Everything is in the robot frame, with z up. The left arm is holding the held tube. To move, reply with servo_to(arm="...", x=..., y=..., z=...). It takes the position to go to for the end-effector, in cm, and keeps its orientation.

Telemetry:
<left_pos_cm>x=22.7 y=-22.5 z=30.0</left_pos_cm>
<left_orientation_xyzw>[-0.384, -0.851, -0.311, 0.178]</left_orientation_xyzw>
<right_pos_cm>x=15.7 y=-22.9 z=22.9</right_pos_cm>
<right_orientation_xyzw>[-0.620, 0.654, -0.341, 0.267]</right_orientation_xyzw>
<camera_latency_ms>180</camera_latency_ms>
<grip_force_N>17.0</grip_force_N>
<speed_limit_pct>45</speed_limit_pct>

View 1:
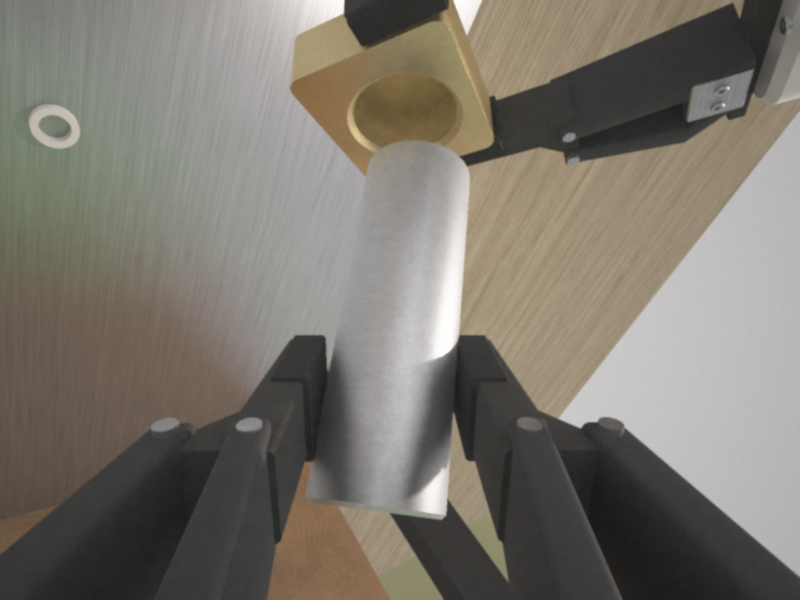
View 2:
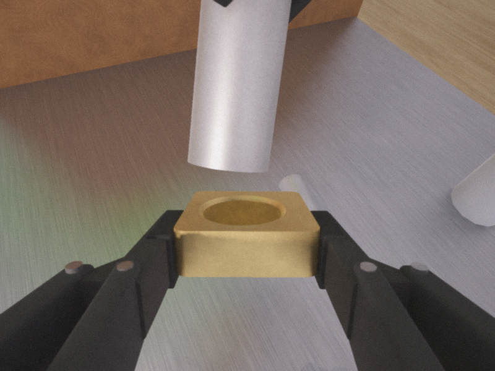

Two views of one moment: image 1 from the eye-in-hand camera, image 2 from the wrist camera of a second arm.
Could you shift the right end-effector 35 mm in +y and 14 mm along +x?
servo_to(arm="right", x=17.1, y=-19.4, z=22.9)
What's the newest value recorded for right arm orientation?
[-0.620, 0.654, -0.341, 0.267]
